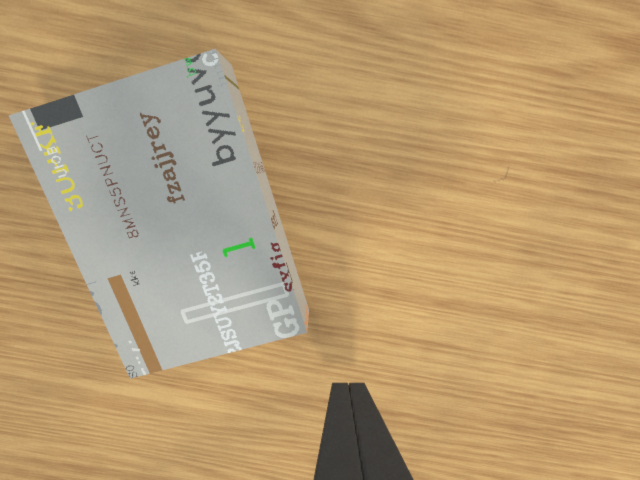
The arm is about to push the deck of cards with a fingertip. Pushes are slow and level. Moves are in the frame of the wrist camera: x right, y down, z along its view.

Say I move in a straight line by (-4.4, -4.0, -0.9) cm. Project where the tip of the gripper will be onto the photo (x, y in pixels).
(225, 292)

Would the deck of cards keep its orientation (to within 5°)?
Yes

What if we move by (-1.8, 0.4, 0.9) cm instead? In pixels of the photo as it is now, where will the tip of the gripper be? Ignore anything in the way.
(301, 396)

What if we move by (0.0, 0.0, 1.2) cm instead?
(345, 382)

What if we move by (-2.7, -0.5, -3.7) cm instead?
(258, 434)
